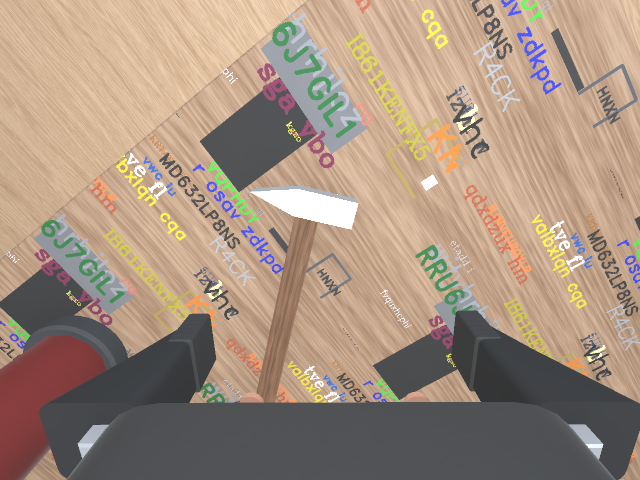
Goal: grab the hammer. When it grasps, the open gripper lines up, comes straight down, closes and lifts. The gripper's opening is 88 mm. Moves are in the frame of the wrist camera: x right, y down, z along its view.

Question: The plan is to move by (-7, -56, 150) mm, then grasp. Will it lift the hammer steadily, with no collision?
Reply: Yes

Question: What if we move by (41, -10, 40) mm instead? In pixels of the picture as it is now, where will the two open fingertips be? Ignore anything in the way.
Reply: (322, 292) and (503, 290)

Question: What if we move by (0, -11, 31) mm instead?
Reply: (235, 293) and (425, 291)

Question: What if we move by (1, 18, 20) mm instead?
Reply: (232, 364) and (436, 362)

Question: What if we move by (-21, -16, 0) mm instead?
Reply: (156, 295) and (393, 292)

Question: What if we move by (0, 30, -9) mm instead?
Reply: (205, 431) and (463, 431)

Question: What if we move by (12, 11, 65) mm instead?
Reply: (271, 322) and (427, 320)

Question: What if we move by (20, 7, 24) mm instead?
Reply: (275, 337) and (475, 335)

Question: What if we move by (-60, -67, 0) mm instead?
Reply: (51, 156) and (286, 150)
